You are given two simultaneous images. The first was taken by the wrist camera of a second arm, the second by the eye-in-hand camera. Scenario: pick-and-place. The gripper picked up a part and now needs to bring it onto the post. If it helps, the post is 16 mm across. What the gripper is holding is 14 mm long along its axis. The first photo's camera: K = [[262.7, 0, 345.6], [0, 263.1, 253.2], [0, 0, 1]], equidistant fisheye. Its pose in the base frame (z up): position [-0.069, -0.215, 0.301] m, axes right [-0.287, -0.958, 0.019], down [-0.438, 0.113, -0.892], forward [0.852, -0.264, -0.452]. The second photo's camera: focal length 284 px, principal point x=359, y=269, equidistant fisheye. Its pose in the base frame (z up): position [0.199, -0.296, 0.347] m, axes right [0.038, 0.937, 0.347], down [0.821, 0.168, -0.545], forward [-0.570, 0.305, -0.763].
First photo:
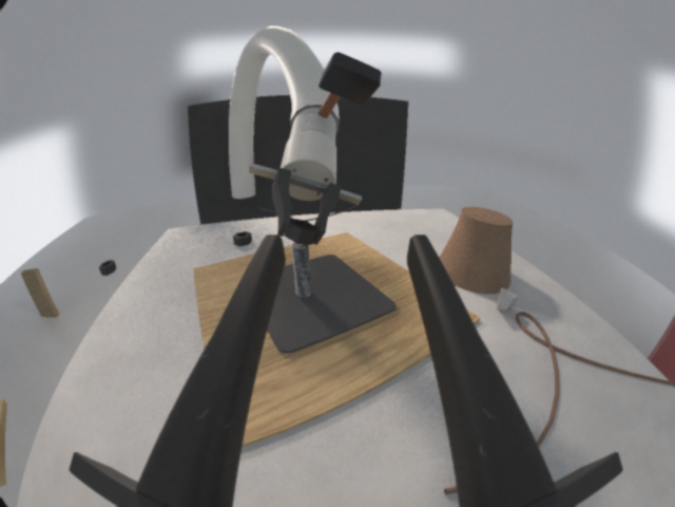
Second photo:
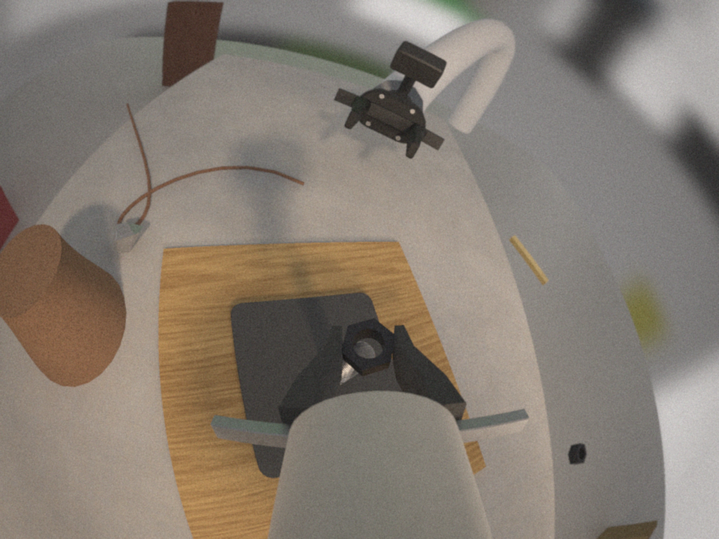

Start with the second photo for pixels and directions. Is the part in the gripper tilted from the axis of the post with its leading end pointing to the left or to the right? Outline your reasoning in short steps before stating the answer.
Leading end at x=367, y=351
10 mm back along its center line: x=368, y=345
If it were straight, that would be at x=375, y=345
The difference has a component of 6.1 px to the left
At about 1.77 px/mm, that's 6.1 / 1.77 = 3.4 mm
Its rear end leans asin(3.4 / 10) = 20° that way, so its leading end points to the right
Answer: right
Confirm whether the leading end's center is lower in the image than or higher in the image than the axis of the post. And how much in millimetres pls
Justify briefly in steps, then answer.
Leading end at x=367, y=351, post at x=362, y=353
Gap along the axis ≈ 5.8 mm
Pushed straight on, it lands at x=364, y=354
Its miss has a component of 0.9 px toward the bottom of the picture
Scale that way ≈ 1.63 px/mm
Offset = 0.9 / 1.63 = 0.6 mm
Answer: lower, 0.6 mm
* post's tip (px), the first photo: x=300, y=244
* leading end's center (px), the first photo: x=298, y=238
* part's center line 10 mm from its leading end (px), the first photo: x=302, y=228
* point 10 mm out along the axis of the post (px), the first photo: x=299, y=234
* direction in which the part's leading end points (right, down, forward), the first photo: [-0.35, 0.87, 0.34]
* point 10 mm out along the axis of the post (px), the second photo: x=369, y=348
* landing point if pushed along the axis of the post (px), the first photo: x=299, y=244
